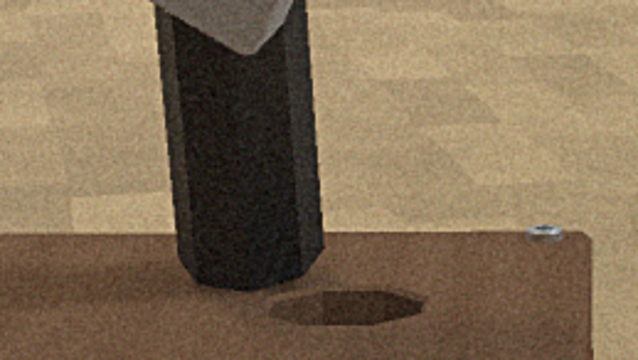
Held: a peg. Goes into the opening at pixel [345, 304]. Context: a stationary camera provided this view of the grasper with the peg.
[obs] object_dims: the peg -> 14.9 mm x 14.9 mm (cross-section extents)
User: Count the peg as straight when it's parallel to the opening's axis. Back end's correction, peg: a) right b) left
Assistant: a
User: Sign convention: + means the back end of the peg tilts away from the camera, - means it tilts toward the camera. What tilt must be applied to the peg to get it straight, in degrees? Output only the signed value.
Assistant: +18
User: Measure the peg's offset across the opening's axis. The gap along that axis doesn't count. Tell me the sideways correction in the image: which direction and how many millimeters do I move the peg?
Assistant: Right, 10.0 mm
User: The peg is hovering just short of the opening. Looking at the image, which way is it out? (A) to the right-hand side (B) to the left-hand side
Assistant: B
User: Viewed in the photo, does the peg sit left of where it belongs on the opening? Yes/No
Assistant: Yes
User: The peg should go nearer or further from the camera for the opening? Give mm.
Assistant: Nearer, 13.7 mm.
